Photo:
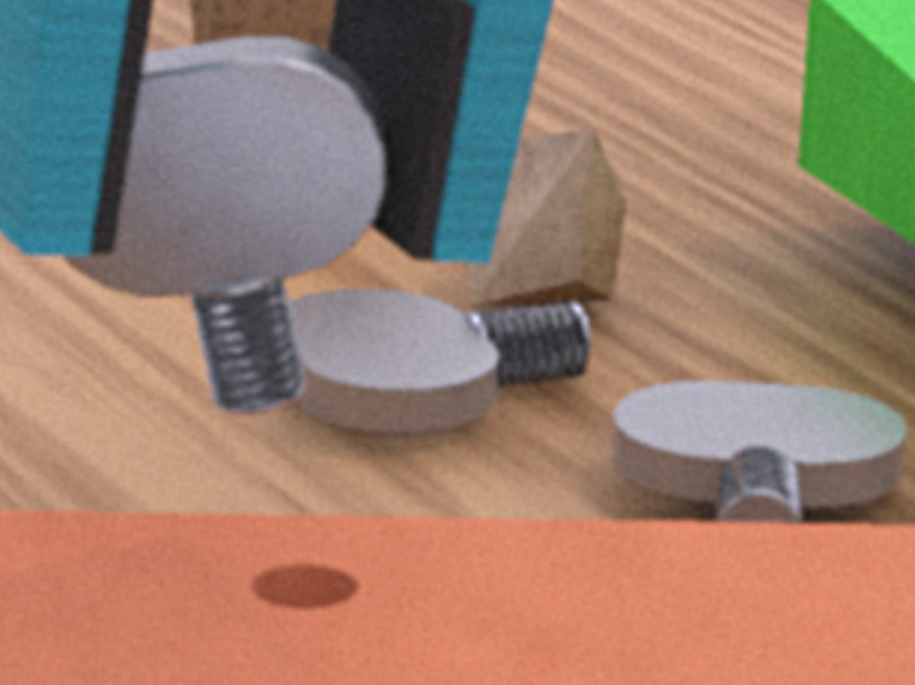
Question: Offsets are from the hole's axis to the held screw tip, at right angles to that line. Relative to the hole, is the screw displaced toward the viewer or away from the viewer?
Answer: Away from the viewer
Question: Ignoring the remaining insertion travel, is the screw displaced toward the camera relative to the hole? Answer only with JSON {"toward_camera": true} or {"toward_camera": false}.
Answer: {"toward_camera": false}
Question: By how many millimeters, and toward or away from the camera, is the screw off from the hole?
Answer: 7.1 mm away from the camera.
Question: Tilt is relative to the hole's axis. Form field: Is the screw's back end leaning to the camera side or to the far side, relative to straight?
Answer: The back end leans 5° to the camera side.
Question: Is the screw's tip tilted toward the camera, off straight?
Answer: No.
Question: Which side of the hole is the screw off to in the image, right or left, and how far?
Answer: Left, 4.1 mm
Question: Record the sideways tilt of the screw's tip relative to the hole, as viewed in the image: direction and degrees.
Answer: Right, 12°
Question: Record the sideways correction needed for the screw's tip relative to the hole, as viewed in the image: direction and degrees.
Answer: Left, 12°
